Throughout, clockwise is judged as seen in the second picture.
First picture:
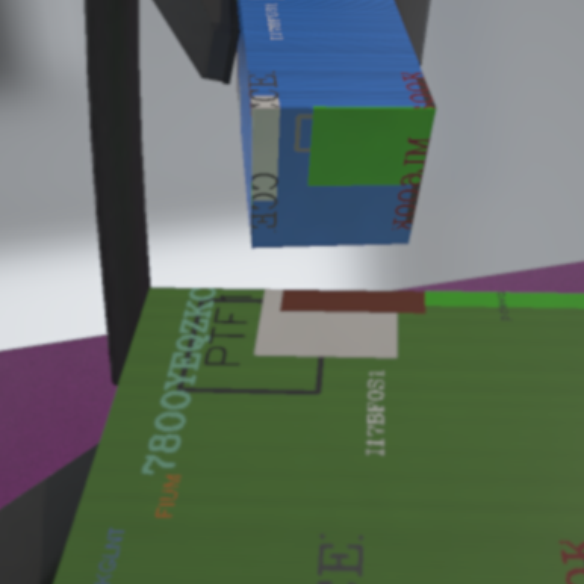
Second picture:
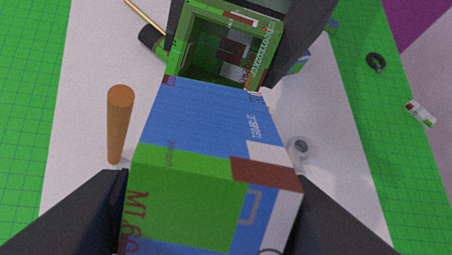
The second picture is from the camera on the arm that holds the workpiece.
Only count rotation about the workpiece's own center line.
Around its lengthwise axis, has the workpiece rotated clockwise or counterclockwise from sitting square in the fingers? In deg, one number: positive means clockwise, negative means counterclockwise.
11

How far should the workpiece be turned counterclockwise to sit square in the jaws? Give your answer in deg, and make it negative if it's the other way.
11
